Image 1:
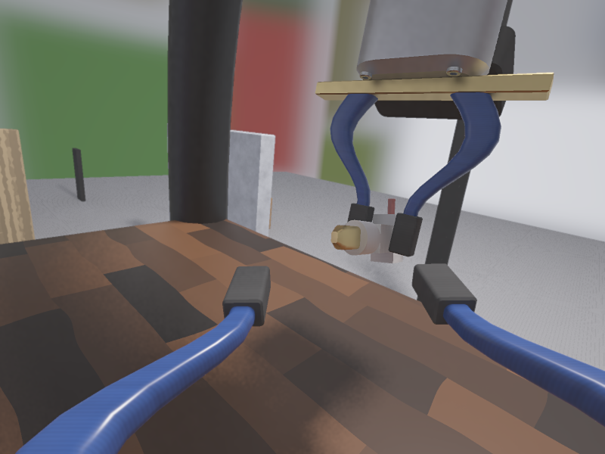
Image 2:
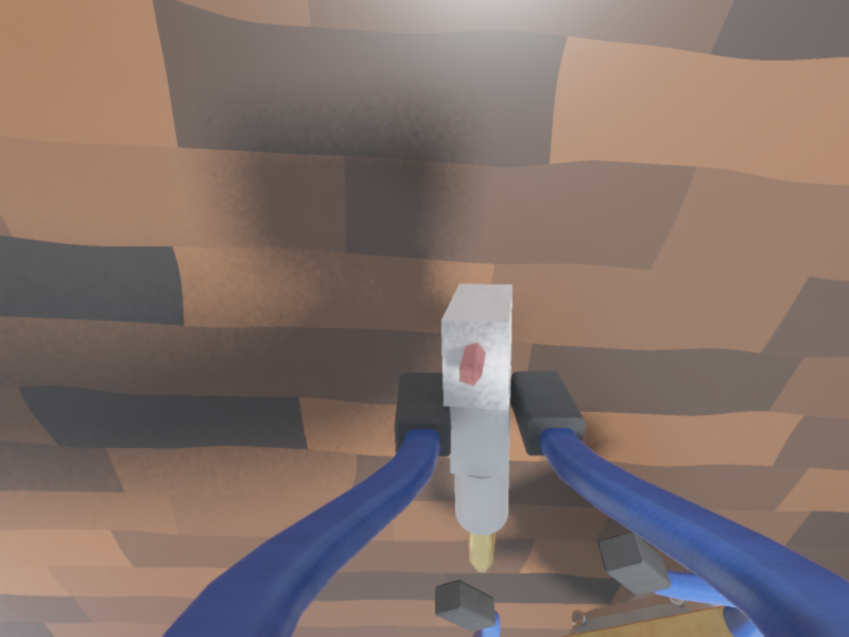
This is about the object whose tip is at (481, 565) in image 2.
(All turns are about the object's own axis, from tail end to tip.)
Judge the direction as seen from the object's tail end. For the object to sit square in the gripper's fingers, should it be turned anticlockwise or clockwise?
anticlockwise
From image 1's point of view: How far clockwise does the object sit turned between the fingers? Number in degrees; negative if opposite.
-11
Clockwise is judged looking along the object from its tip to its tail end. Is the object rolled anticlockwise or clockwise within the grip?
anticlockwise
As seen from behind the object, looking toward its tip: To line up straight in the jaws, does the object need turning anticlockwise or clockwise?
anticlockwise
